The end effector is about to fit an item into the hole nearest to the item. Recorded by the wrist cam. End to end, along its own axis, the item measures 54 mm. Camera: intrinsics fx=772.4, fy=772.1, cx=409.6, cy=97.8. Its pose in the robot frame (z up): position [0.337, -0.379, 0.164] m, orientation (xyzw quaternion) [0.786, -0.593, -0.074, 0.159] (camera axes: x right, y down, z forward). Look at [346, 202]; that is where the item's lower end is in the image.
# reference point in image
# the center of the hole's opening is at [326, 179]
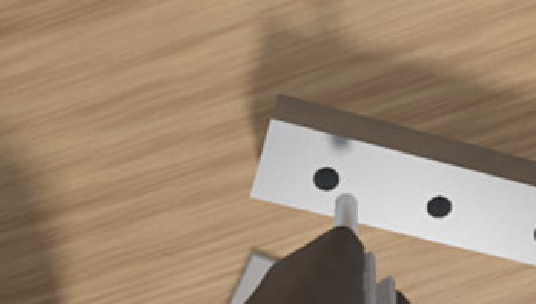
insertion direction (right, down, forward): [-0.07, -0.34, 0.94]
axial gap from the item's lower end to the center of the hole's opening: 8.5 mm
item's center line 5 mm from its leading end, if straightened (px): [346, 214]
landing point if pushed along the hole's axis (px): [346, 183]
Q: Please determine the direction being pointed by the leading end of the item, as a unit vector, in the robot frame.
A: [-0.01, -0.01, -1.00]
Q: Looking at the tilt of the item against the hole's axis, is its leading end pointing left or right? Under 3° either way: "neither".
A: neither
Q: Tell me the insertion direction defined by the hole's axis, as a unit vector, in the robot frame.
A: [0.00, 0.00, -1.00]
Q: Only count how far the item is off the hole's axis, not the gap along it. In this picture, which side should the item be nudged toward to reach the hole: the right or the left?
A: It should be nudged toward the left.
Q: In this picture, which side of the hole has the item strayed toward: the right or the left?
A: It has strayed toward the right.
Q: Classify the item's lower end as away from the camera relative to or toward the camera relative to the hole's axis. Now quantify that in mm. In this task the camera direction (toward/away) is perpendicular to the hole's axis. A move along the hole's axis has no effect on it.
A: 0.9 mm away
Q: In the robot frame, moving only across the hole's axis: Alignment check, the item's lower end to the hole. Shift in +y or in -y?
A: +y
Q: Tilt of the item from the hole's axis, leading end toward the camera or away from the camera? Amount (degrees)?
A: 1° away
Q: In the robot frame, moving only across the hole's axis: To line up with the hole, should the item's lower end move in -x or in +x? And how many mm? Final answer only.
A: 0.0 mm
